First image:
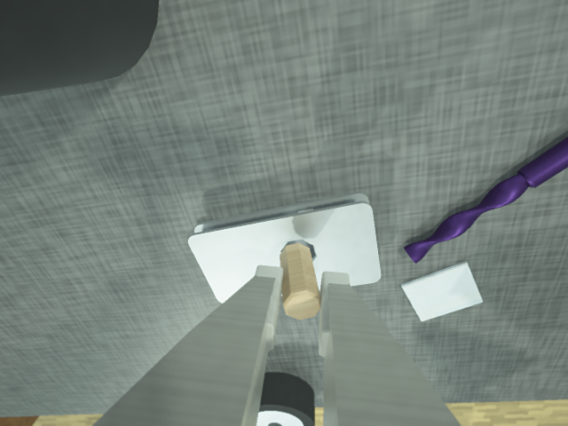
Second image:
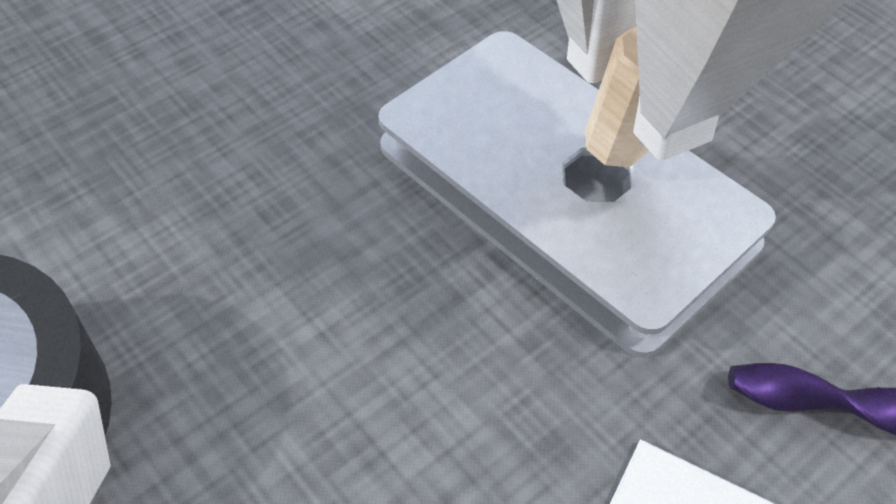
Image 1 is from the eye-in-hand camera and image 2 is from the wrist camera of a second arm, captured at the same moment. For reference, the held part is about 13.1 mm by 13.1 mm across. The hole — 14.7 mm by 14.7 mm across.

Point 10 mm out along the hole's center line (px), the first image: (298, 268)
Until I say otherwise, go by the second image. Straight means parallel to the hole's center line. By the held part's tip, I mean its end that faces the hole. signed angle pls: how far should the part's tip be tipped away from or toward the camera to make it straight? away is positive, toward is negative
-3.9°
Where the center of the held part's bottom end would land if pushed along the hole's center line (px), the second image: (610, 163)
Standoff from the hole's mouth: 6.2 mm
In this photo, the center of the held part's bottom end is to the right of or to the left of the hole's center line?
Right
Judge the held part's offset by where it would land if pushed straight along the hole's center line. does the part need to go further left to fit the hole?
yes
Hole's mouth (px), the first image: (298, 254)
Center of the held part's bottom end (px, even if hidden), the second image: (614, 144)
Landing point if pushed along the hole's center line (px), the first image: (296, 246)
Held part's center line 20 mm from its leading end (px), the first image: (300, 287)
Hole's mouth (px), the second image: (598, 174)
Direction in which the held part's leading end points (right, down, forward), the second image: [-0.09, 0.52, 0.85]
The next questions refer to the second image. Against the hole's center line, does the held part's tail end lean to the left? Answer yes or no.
No
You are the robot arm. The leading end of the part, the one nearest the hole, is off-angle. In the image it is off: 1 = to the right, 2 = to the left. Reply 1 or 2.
2
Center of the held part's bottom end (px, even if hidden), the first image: (295, 255)
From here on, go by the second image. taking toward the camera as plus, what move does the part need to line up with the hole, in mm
+3.9 mm
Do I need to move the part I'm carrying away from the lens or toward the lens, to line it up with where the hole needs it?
I need to move it toward the lens.
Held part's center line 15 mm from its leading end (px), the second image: (632, 99)
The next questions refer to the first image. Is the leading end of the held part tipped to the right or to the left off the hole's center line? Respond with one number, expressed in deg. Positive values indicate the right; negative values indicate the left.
-7.0
